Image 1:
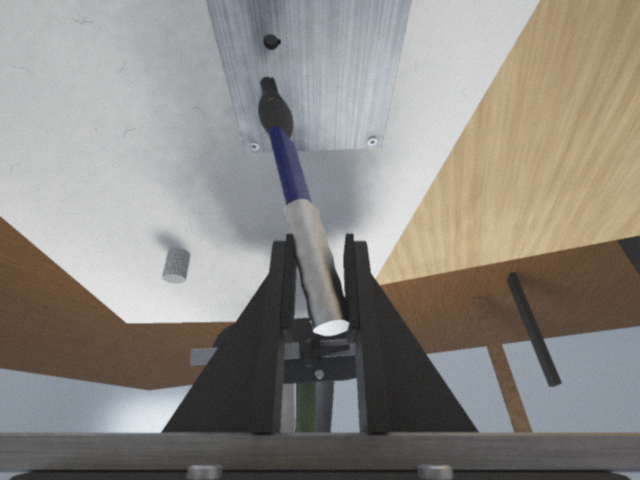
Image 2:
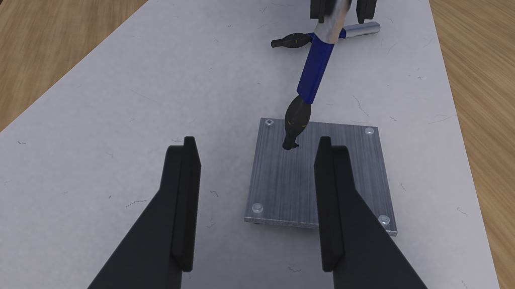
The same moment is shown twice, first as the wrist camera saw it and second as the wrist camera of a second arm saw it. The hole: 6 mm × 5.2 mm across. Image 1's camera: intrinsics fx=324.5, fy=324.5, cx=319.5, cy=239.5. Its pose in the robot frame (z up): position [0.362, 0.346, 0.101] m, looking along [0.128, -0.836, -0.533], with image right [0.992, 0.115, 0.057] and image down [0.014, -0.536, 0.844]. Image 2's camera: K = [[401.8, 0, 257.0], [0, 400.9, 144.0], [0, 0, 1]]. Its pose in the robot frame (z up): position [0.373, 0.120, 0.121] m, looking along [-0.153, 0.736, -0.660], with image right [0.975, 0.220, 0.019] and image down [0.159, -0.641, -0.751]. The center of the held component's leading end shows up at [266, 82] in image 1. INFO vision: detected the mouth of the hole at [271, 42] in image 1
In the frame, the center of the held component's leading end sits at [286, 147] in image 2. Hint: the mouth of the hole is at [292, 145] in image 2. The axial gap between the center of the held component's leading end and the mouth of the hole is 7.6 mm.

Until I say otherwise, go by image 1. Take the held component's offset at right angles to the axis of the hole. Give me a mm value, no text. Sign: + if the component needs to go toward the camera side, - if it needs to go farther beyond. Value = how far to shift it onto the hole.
10.9
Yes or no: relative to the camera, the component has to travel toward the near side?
Yes
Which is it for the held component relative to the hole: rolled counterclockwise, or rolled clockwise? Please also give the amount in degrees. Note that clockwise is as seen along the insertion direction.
counterclockwise, 28°
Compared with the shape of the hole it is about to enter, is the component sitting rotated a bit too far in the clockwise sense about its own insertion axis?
No
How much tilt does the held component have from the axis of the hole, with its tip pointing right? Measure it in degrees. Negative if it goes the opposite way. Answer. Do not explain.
-10
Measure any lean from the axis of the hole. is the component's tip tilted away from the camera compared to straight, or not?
yes
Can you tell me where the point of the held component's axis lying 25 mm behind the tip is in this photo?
[278, 124]
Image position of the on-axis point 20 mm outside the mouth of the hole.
[269, 73]
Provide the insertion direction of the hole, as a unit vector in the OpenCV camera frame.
[-0.06, -0.84, 0.53]
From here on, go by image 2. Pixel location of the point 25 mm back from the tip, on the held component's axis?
[300, 108]
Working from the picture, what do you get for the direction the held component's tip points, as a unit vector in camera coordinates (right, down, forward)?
[-0.20, 0.72, 0.66]
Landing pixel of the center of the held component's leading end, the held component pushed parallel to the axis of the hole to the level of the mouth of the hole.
[285, 157]
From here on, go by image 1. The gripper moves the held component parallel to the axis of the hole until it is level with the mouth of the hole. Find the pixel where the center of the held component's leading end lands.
[267, 71]
